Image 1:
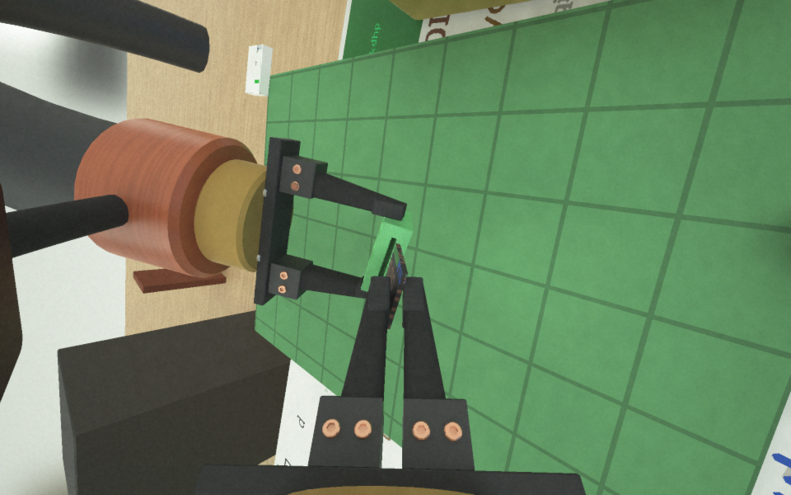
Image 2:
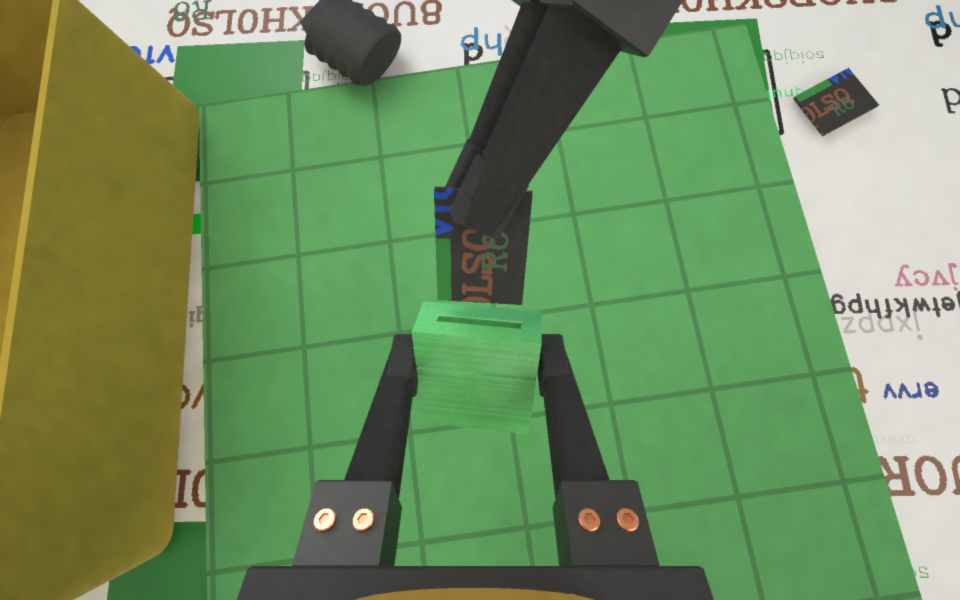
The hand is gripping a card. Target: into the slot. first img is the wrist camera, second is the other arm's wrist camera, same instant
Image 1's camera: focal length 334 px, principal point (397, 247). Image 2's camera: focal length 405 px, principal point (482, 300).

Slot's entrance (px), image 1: (386, 261)
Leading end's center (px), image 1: (390, 267)
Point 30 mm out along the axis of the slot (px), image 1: (382, 289)
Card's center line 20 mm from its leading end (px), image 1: (393, 287)
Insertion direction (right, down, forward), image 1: [0.02, -0.31, 0.95]
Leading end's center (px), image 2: (480, 301)
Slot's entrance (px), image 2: (478, 321)
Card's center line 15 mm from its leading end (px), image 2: (481, 253)
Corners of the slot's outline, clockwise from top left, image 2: (438, 314), (521, 322), (521, 327), (436, 320)
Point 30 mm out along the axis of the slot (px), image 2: (480, 227)
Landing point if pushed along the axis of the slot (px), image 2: (479, 315)
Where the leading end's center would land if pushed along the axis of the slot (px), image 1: (391, 263)

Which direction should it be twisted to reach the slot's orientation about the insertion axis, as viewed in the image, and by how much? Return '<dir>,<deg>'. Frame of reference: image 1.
clockwise,3

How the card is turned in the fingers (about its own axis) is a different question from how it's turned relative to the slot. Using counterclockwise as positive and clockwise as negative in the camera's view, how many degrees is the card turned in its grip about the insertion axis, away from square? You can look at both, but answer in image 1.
-15°

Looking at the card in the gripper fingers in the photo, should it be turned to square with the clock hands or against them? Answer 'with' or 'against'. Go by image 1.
against

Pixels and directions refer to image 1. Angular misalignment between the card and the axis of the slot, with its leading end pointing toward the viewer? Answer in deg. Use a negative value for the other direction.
1

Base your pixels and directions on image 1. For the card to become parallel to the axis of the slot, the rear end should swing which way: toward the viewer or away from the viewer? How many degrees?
1° toward

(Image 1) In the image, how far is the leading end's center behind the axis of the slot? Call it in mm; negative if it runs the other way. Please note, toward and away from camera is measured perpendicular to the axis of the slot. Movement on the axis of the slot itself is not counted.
0

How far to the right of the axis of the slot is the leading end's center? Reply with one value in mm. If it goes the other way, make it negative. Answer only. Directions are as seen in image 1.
3

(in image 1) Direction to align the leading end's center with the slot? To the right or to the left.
Left

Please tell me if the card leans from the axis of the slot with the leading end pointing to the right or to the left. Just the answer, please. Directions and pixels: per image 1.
Left
